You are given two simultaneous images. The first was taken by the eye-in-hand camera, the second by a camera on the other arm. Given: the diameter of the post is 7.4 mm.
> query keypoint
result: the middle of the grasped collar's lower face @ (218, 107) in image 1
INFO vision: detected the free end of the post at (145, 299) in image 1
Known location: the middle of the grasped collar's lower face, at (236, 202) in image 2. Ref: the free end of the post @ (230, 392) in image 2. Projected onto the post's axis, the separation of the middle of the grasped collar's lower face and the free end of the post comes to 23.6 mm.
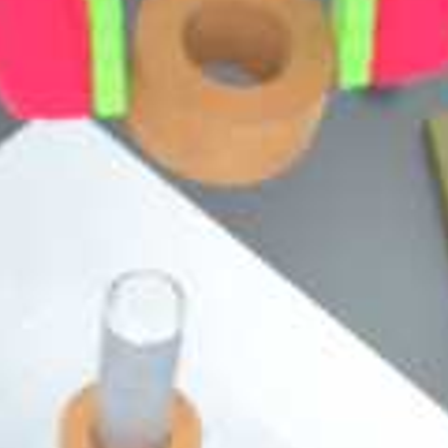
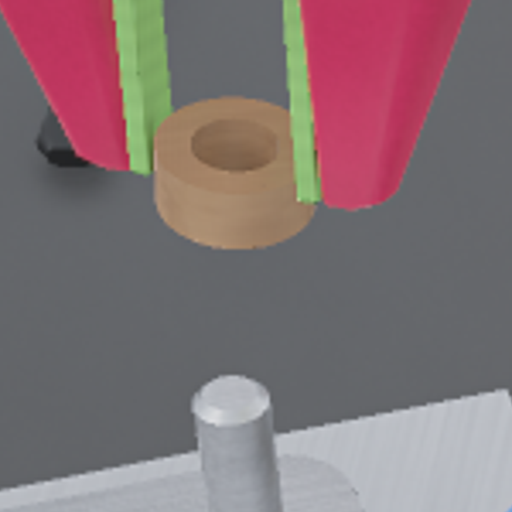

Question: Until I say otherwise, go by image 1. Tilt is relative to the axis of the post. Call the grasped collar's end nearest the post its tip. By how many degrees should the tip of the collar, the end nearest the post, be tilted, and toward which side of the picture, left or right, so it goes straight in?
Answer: 6° to the right
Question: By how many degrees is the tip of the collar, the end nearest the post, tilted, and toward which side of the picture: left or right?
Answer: 6° to the left
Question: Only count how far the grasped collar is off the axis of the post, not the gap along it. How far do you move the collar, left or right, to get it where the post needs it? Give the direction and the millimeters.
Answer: 3.7 mm left
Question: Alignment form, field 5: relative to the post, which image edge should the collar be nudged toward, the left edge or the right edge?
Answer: Left edge
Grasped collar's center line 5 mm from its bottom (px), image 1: (233, 57)
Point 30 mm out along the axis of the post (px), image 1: (174, 40)
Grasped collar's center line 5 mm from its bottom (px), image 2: (235, 157)
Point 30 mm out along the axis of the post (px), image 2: (194, 131)
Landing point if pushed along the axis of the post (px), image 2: (262, 404)
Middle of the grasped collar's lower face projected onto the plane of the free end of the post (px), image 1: (188, 300)
